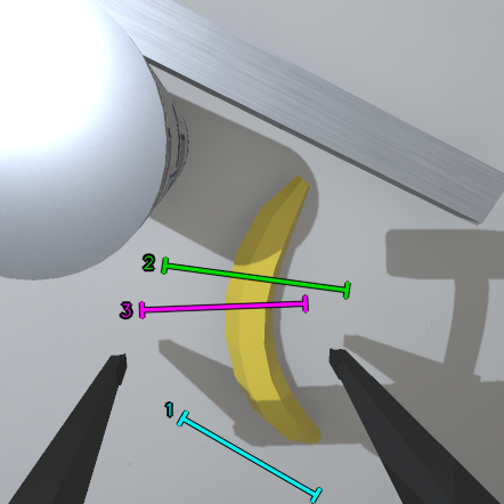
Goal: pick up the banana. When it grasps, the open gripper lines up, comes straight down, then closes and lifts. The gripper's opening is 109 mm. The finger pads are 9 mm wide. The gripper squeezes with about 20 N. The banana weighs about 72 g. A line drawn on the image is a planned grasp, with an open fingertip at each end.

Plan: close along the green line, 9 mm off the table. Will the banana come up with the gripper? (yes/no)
yes
